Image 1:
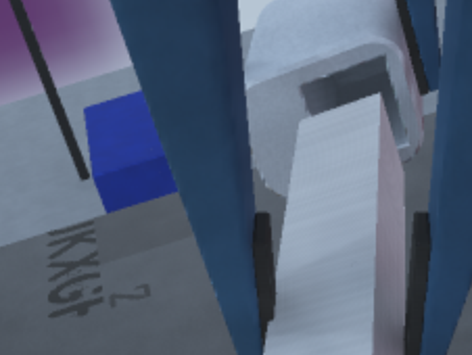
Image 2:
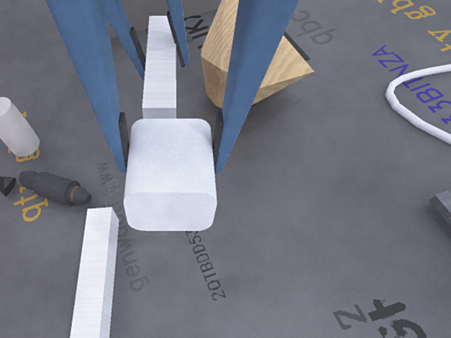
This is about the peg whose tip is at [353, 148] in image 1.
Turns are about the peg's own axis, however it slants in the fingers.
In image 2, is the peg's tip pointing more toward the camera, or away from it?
toward
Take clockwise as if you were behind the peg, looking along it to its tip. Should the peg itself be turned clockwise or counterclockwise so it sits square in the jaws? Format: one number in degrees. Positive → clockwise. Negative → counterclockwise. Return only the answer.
19
